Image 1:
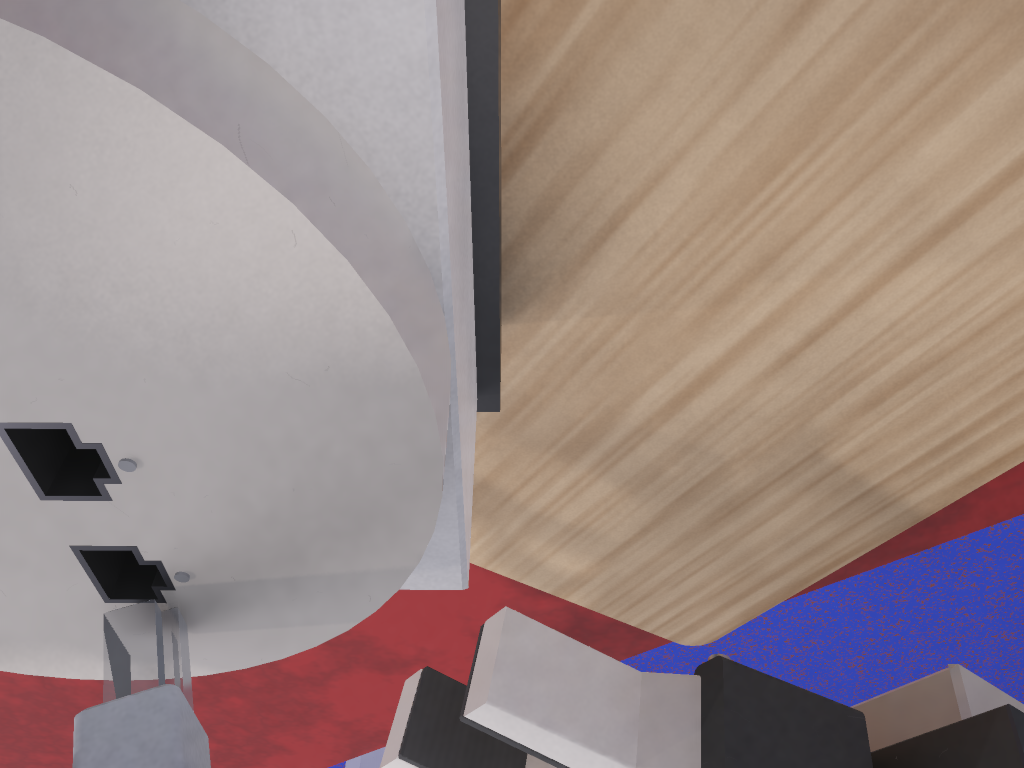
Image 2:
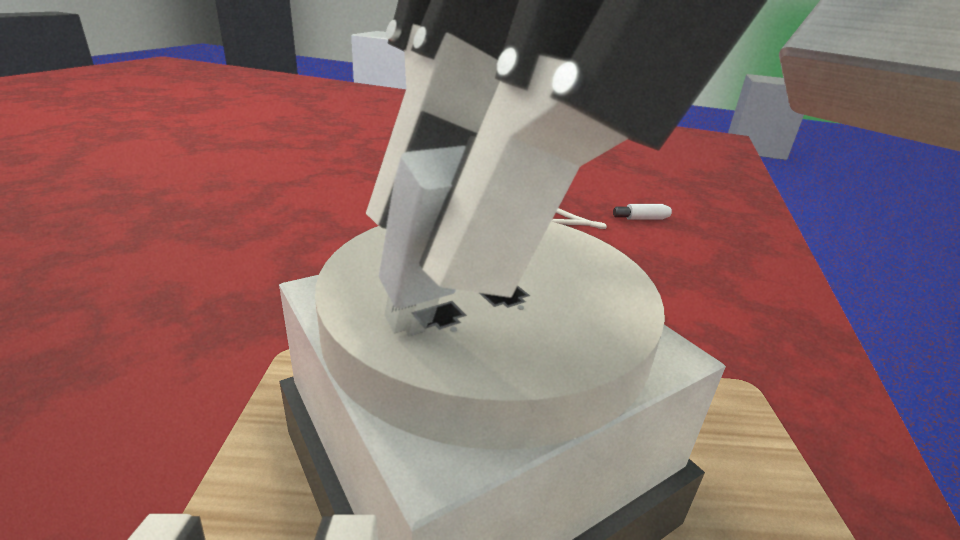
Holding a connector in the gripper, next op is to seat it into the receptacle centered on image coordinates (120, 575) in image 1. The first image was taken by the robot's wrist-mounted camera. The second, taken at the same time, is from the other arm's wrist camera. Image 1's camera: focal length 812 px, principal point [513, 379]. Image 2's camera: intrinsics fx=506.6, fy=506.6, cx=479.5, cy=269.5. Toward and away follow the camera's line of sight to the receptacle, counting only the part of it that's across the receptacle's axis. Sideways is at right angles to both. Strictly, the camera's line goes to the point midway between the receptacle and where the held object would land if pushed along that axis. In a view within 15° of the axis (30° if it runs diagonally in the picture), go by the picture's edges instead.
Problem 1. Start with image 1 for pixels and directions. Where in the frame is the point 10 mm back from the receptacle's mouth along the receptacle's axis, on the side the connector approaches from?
[92, 643]

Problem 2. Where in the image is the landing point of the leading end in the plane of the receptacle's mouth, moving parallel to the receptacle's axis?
[146, 614]

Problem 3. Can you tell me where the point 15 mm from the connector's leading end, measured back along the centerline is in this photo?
[145, 725]

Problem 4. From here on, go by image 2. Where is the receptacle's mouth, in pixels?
[438, 314]

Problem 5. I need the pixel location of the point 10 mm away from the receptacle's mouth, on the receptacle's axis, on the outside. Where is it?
[439, 284]

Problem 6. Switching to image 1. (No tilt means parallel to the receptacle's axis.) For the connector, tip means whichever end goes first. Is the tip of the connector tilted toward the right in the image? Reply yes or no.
no

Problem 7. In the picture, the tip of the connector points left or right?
left

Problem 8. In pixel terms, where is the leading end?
[142, 626]

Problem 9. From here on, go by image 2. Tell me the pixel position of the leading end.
[408, 319]

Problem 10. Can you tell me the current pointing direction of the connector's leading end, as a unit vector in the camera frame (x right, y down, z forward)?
[-0.25, 0.66, 0.71]

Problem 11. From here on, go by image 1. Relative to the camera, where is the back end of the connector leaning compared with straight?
Toward the camera

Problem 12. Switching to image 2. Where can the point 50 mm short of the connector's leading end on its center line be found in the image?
[444, 176]

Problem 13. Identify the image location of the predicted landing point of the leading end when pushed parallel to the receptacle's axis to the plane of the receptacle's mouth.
[408, 324]

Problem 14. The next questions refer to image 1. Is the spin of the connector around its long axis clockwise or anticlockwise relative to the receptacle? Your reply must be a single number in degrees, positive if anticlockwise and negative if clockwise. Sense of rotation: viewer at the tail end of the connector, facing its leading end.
0

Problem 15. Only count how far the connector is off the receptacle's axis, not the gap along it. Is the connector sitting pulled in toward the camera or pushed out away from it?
Pushed out away from the camera, 9 mm.

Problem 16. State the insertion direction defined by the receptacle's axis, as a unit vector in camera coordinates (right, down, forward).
[0.00, -0.69, 0.73]
